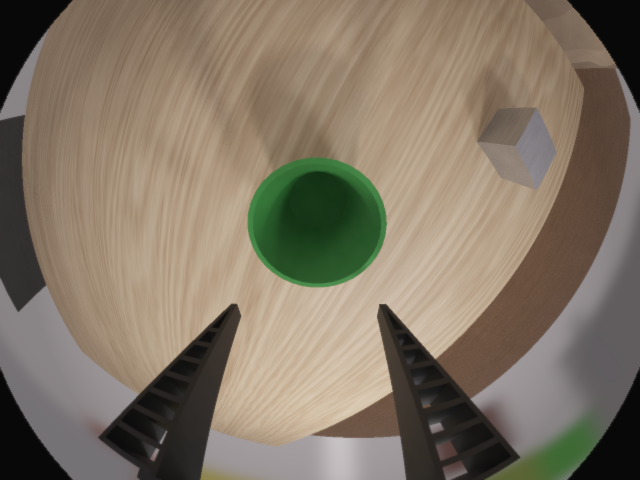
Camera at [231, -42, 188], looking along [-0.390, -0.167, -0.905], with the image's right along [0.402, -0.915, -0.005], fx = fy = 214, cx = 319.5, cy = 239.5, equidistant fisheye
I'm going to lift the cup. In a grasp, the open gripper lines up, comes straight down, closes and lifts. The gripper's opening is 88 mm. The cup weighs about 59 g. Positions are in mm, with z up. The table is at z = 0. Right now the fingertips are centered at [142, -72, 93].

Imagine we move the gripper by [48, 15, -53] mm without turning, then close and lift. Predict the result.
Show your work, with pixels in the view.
Open fingertips: [258, 209] and [377, 207]
Their height above the table: 39 mm
Way in: clear.
The fingers overlap it by 34 mm from their tips.
Width at the pads: 82 mm
Once gripped, the pads press on it head-on.
Weight: about 59 g
Center of mass: [317, 210], 4 mm horizontally from the middle of where it's gripped
The pads can hold that.
Answer: It's held firmly, and lifts cleanly.
